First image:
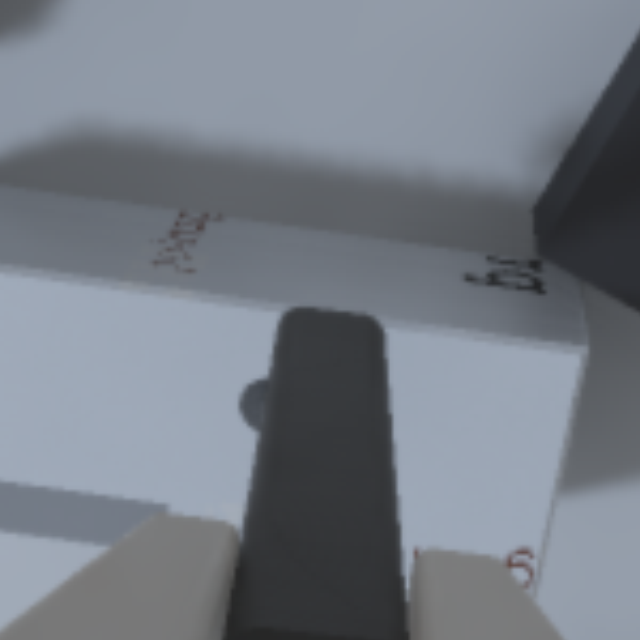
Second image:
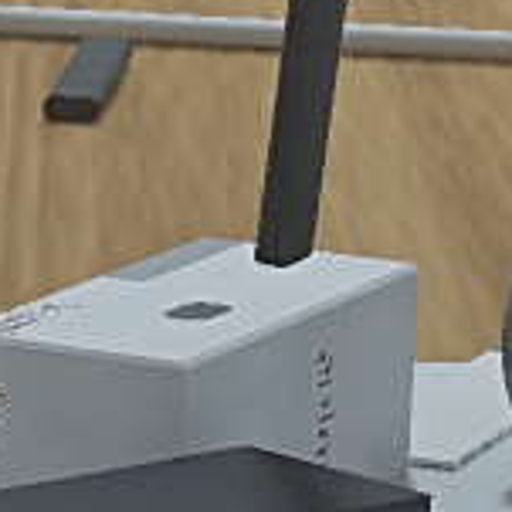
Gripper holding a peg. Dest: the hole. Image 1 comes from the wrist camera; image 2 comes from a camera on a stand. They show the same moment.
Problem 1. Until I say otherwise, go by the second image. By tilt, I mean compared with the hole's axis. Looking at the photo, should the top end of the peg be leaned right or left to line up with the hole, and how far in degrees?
Left, 5°

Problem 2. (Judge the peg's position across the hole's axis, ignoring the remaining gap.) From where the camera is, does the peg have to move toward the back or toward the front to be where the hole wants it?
back

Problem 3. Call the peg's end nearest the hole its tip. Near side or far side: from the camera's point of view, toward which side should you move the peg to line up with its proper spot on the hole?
Far side

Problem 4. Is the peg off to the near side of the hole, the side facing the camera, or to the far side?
near

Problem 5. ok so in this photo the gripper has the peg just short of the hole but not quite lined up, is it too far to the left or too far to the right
too far to the right

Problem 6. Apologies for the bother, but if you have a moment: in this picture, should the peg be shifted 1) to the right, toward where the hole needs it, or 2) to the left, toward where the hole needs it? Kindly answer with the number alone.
2

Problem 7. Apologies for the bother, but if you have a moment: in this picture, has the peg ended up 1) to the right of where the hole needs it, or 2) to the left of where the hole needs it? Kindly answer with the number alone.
1

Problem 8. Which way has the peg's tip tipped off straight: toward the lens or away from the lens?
Away from the lens, by 5°.

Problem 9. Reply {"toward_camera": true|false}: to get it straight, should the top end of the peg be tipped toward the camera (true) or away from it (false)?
{"toward_camera": false}

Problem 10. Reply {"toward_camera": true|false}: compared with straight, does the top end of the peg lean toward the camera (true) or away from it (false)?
{"toward_camera": true}
